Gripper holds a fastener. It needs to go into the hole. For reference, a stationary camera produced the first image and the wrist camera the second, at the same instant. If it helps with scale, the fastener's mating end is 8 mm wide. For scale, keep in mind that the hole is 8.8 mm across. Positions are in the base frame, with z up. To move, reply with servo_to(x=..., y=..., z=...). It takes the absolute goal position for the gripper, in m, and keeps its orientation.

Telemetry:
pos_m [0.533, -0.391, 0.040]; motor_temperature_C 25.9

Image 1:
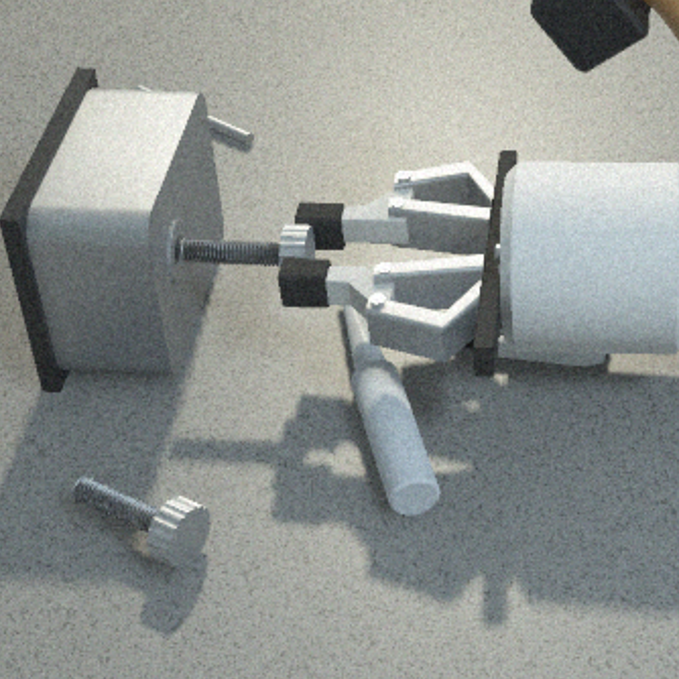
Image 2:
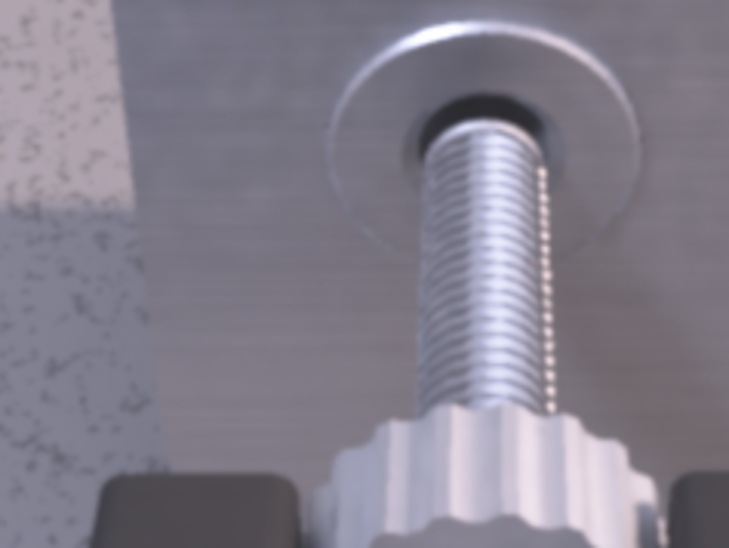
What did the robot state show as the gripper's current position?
[0.533, -0.391, 0.040]
